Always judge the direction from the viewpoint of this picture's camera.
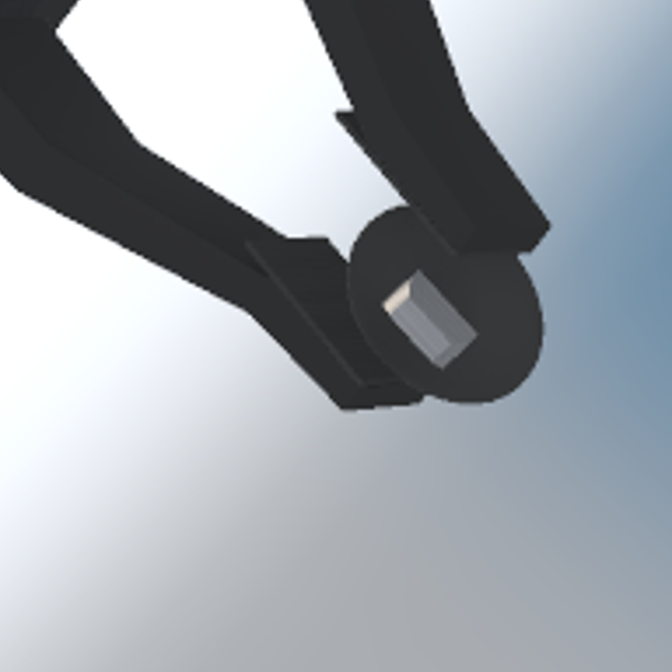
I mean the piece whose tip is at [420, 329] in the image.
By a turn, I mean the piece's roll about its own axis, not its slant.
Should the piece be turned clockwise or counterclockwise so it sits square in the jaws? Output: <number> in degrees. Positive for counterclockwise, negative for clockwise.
+11

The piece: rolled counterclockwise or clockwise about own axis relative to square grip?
Clockwise

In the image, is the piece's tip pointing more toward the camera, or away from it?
Toward
